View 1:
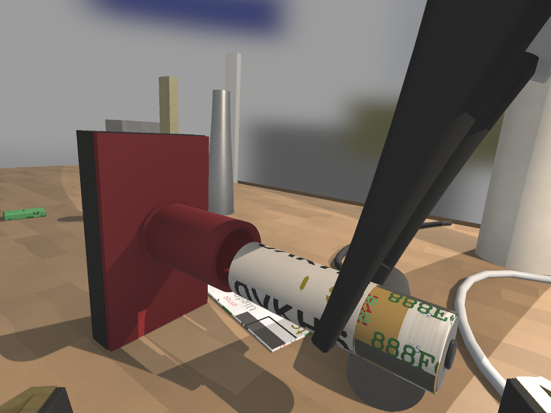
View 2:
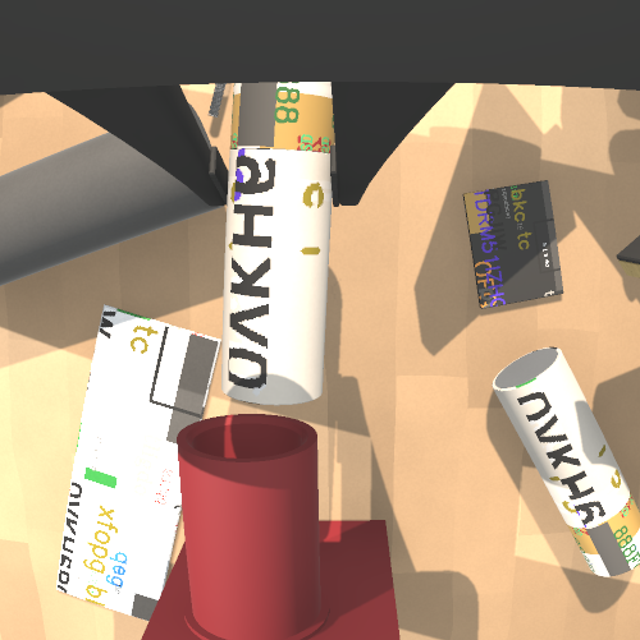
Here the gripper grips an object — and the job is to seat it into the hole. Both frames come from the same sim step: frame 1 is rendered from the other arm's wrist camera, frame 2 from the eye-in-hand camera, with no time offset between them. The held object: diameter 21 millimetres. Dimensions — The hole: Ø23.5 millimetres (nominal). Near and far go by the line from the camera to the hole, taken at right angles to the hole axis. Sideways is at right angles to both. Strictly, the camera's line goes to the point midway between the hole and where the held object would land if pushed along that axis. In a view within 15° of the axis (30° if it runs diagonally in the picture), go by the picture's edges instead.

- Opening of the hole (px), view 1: (238, 256)
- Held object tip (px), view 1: (248, 268)
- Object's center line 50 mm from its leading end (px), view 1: (372, 320)
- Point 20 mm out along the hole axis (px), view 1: (277, 270)
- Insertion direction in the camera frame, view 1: [-0.81, -0.17, 0.56]
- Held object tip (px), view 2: (271, 391)
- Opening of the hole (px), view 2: (246, 435)
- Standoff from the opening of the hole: 1.0 cm
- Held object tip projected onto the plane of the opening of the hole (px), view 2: (273, 436)
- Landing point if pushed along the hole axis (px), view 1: (229, 261)
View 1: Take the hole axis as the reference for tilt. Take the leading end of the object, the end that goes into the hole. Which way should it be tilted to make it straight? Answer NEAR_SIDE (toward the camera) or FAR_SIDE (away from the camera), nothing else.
NEAR_SIDE
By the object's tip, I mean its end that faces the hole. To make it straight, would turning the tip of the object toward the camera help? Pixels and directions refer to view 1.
Yes
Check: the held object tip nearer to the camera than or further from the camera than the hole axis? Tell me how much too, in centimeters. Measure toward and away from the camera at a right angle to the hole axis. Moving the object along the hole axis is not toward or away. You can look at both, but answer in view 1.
Nearer, 0.5 cm
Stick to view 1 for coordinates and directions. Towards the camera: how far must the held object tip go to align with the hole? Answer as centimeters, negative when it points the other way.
-0.5
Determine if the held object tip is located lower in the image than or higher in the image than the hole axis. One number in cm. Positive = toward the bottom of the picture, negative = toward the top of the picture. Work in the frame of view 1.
0.3
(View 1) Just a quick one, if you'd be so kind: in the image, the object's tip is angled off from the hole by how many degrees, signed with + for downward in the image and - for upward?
-2°
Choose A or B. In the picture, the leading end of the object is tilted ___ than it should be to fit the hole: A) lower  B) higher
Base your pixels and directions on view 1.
B
